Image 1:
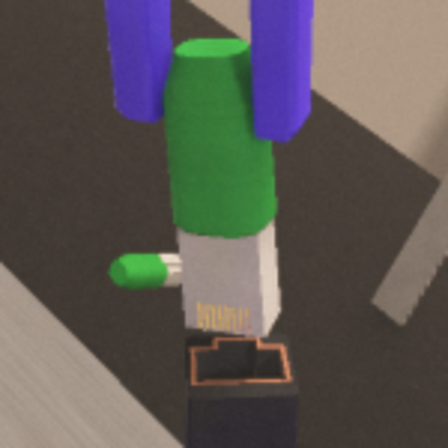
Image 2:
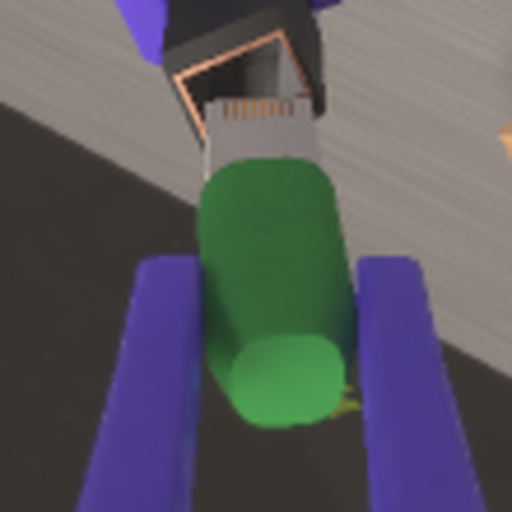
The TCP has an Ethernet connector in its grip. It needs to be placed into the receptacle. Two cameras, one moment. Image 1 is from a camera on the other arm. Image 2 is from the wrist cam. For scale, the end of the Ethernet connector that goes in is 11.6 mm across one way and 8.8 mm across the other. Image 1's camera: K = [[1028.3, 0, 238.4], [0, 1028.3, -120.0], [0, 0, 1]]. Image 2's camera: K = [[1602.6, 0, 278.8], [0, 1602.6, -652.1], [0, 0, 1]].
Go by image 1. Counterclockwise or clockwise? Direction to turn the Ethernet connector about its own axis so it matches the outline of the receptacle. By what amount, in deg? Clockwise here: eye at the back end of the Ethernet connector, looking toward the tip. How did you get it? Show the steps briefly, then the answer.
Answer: Across its tip, its midline runs from (194, 314) to (273, 325)
Matched to the receptacle, that would run from (191, 324) to (274, 315)
So it's rolled about 24° clockwise
So: counterclockwise, 24°
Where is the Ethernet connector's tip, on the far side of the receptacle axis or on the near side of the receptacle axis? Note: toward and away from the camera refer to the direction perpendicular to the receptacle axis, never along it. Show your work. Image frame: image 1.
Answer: Image 1: tip at (233, 320), receptacle at (239, 364)
Image 2: tip at (257, 127), receptacle at (243, 85)
Let g be the gap along the axis, d the offset away from image 1's camera, and s the offset to the right in image 1
s ≈ -0.9 mm
In image 1 it looks 5.6 mm out along the axis: 0.84 g + 0.54 d = 5.6
In image 2 it looks 4.1 mm out along the axis: 0.5 g + 0.8 d + 0.32 s = 4.1
Solving: g = 5.2 mm, d = 2.2 mm
So: far side
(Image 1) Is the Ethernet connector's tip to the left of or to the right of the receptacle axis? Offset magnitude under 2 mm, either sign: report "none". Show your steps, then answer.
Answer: Tip at (233, 320), receptacle at (239, 364)
Gap along the axis ≈ 5.2 mm
Pushed straight in, it lands at (233, 354)
Its miss has a component of 6.6 px left
Scale that way ≈ 7.21 px/mm
Offset = 6.6 / 7.21 = 0.9 mm
So: none
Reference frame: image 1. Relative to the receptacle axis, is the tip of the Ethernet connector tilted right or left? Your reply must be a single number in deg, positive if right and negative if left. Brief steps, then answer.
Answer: Tip at (233, 320)
30 mm back along its center line: (216, 113)
If it were straight, that would be at (235, 112)
The difference has a component of 18.6 px left
At about 7.4 px/mm, that's 18.6 / 7.4 = 2.5 mm
Its back end leans asin(2.5 / 30) = 5° that way, so its tip points right
So: 5
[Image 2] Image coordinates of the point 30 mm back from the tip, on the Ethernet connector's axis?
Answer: (278, 308)
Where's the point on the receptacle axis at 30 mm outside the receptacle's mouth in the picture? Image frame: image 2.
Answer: (236, 262)
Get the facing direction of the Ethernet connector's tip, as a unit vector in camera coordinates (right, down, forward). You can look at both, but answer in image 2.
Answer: [-0.08, -0.06, 0.99]
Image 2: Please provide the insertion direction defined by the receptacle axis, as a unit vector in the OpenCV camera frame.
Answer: [0.00, -0.10, 1.00]
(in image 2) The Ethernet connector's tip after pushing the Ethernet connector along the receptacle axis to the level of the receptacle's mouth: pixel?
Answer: (257, 100)
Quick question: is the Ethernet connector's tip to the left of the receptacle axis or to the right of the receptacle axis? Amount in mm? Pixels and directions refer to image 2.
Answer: right, 1.7 mm
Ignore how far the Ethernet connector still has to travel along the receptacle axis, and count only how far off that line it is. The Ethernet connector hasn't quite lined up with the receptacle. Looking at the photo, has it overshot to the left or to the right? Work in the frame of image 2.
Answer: It has overshot to the right.
